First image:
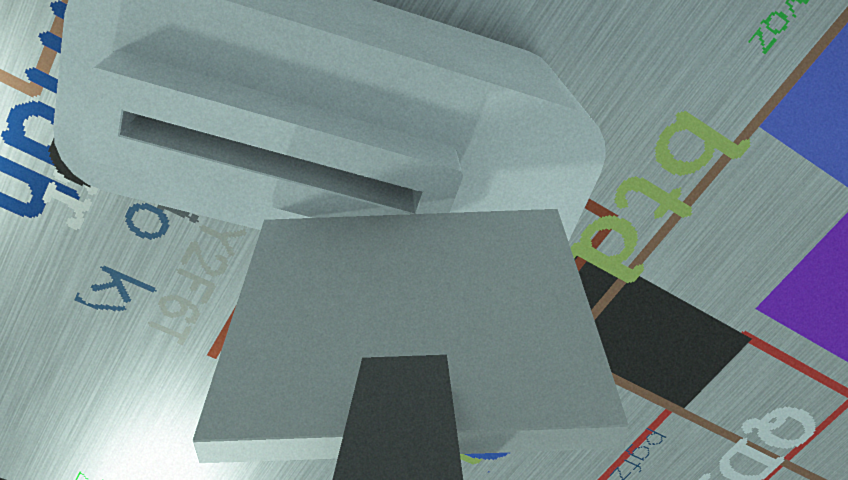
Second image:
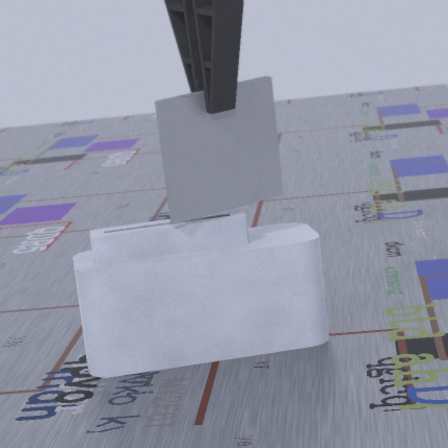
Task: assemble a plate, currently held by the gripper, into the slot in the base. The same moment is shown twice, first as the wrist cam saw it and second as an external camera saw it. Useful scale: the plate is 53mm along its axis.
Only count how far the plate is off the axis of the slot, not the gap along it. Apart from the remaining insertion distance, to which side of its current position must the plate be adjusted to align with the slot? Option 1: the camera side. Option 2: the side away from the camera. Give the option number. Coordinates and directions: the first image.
1

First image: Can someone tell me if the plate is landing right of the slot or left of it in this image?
It's landing right of it.

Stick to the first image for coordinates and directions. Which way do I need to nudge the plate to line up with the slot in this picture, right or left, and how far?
Left, 25.7 mm

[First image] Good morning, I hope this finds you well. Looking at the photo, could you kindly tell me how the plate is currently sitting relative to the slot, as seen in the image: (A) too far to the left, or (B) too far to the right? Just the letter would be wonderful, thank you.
B

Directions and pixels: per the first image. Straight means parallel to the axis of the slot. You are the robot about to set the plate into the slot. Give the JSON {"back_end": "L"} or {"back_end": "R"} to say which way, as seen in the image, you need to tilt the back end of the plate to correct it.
{"back_end": "R"}

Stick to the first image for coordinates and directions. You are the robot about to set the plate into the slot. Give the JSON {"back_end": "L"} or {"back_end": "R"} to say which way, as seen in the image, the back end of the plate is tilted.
{"back_end": "L"}

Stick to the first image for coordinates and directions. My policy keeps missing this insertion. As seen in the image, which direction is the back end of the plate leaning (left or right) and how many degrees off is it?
Left, 2 degrees

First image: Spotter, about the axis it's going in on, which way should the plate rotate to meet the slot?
Clockwise

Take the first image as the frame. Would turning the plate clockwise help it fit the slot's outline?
Yes.

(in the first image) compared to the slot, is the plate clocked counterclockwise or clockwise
counterclockwise

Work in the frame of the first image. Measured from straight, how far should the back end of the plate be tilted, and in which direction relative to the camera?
5°, toward the camera

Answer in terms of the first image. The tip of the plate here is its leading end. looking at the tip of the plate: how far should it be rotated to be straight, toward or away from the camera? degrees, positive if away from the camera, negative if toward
+5°
